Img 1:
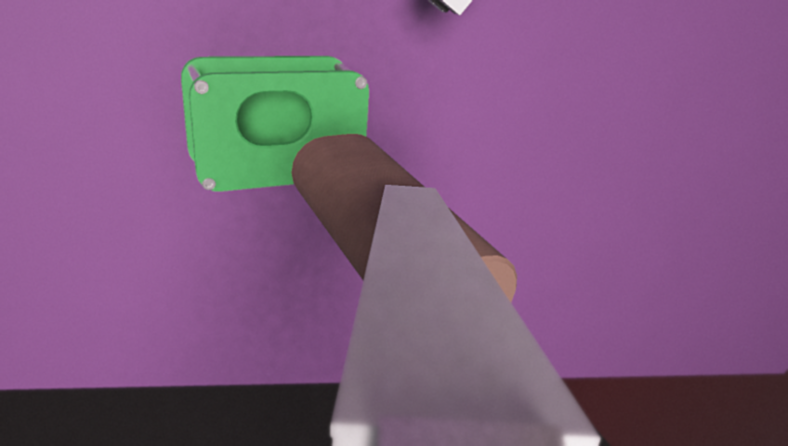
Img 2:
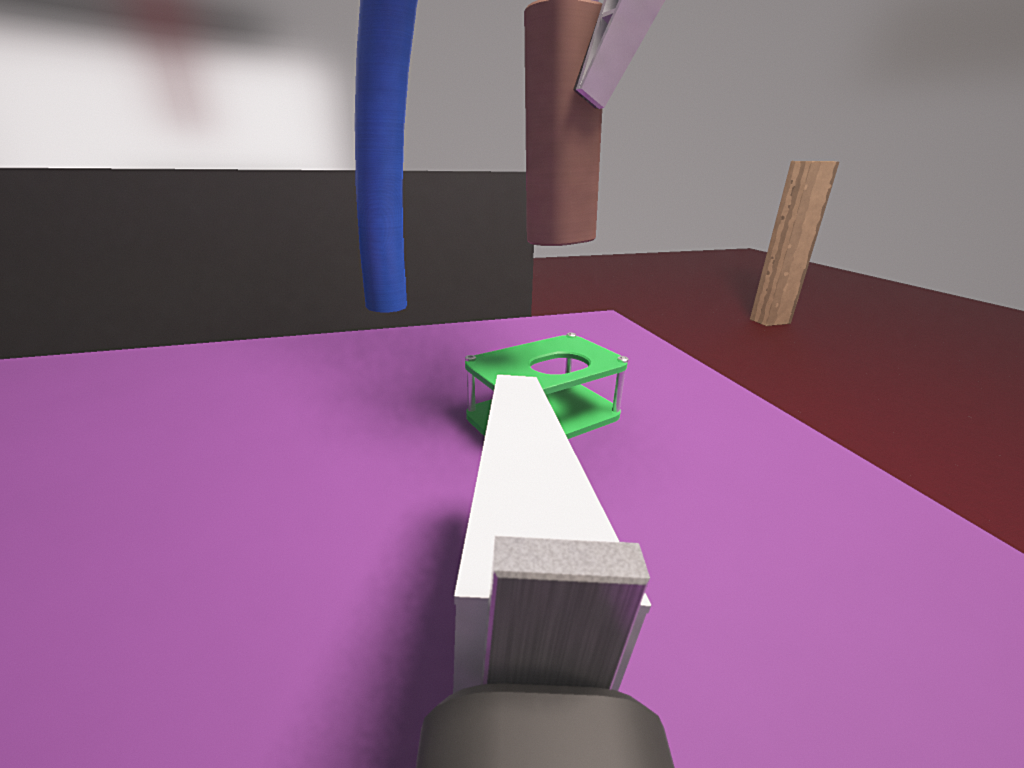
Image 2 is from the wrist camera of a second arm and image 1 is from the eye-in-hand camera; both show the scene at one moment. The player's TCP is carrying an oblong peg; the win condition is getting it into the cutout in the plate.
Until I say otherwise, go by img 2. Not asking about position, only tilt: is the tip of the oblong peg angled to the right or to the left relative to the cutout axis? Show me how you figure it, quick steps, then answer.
Tip at (561,240)
50 mm back along its center line: (563,134)
If it were straight, that would be at (568,134)
The difference has a component of 4.7 px to the left
At about 2.07 px/mm, that's 4.7 / 2.07 = 2.3 mm
Its rear end leans asin(2.3 / 50) = 3° that way, so its tip points to the right
=> Right
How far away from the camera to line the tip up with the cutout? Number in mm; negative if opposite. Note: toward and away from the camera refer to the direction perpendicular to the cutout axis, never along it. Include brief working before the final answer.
Img 2: tip at (561,240), cutout at (559,362)
Img 1: tip at (336,165), cutout at (275,119)
Let g be the gap along the axis, d the offset away from img 2's camera, and s the offset to the right in img 2
s ≈ -3.7 mm
In img 2 it looks 64.6 mm out along the axis: 0.92 g + 0.4 d = 64.6
In img 1 it looks 7.6 mm across the axis (right is positive): -0.97 d - 0.25 s = 7.6
Solving: g = 73.2 mm, d = -6.9 mm
=> 6.9
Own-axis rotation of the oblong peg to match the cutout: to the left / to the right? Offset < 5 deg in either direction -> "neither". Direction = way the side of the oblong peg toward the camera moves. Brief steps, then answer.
Across its tip, its midline runs from (534,244) to (586,237)
Matched to the cutout, that would run from (534,244) to (587,237)
So it's rolled about 1° to the right
=> neither
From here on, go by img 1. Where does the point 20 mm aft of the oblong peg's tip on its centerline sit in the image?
(354,186)
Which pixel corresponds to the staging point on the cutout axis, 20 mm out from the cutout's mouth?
(285,132)
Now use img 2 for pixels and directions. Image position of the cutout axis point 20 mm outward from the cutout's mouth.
(562,331)
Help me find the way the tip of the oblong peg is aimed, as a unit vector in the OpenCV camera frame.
[0.03, 0.90, 0.43]
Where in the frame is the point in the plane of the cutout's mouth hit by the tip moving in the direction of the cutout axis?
(553,366)
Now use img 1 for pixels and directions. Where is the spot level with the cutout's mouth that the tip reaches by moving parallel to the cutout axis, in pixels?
(289,113)
